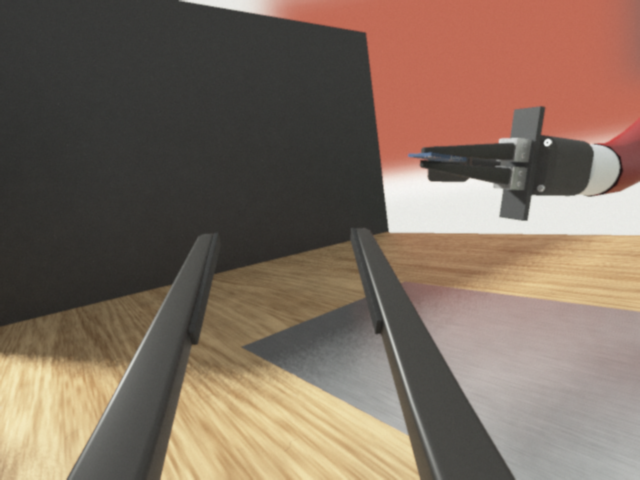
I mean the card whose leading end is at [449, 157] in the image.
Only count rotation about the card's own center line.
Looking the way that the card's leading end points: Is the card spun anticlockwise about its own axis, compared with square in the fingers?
yes
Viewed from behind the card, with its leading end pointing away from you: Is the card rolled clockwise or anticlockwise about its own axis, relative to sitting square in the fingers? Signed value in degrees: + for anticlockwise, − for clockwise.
4
